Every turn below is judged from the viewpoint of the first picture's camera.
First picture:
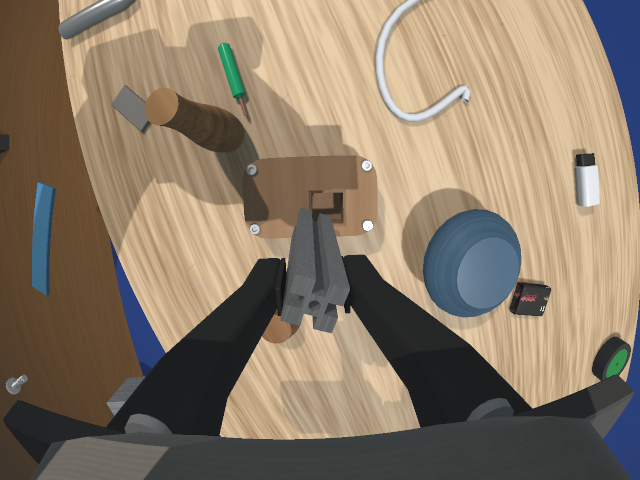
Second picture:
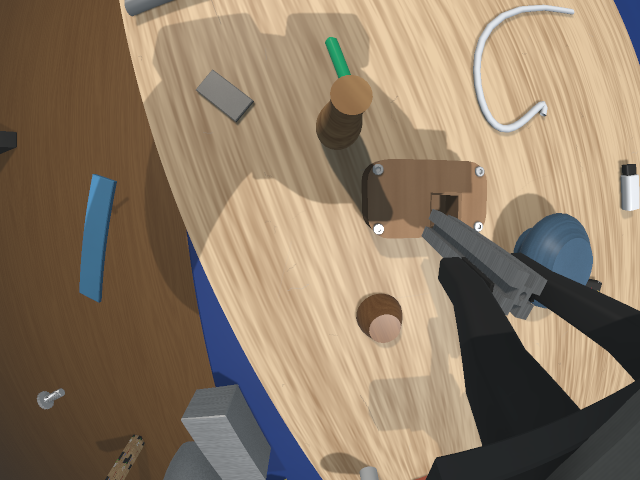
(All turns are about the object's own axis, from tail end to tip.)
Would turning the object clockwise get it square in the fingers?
No
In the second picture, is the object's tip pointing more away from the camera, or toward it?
Away
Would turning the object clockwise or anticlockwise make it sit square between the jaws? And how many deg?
20° anticlockwise
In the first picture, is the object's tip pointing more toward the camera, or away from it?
Away
